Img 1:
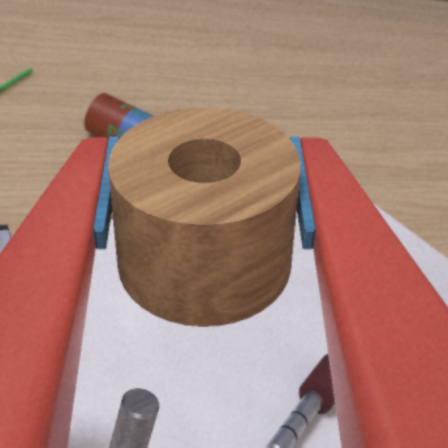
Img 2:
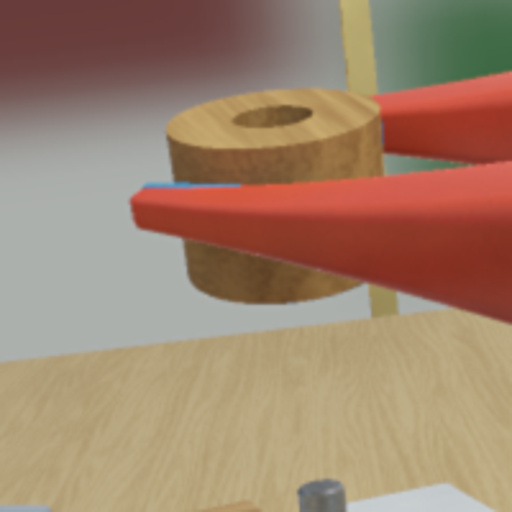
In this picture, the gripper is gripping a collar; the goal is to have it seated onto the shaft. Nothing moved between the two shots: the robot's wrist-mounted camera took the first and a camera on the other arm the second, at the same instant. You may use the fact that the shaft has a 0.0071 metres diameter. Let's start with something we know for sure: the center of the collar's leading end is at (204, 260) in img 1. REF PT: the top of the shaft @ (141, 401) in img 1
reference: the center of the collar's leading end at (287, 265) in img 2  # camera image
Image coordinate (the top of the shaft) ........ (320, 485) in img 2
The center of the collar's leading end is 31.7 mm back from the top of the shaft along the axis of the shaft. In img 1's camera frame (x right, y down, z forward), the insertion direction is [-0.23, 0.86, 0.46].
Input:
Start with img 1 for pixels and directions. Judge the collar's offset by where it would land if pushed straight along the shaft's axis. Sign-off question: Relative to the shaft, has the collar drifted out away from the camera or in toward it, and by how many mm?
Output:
Out away from the camera, 3 mm
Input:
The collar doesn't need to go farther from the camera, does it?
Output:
No, it doesn't.
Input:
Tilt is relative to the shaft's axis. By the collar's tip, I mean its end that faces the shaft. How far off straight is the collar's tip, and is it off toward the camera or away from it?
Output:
9.4°, away from the camera
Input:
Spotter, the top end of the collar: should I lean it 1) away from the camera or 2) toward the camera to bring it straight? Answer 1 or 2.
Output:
1
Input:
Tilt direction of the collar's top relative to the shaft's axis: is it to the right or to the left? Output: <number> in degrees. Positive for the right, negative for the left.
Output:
-12.1
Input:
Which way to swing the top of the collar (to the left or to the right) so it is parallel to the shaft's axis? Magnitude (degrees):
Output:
right, 12.1°
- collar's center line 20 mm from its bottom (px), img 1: (204, 164)
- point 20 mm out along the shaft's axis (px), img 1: (164, 319)
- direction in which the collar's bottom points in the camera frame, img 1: [0.00, 0.81, 0.58]
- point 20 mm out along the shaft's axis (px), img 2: (303, 351)
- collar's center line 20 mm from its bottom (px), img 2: (273, 123)
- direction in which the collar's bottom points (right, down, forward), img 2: [0.09, 0.83, 0.55]
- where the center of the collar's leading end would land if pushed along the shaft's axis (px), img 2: (314, 477)
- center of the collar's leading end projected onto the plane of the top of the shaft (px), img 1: (164, 393)
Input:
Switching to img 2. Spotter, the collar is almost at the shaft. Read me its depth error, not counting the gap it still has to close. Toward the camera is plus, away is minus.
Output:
-5 mm
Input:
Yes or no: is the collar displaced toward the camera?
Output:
No
